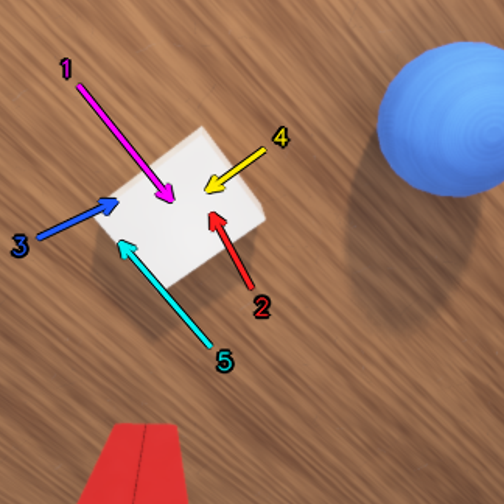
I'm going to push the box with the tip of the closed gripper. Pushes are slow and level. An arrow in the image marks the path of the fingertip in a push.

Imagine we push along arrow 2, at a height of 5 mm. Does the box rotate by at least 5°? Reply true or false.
true
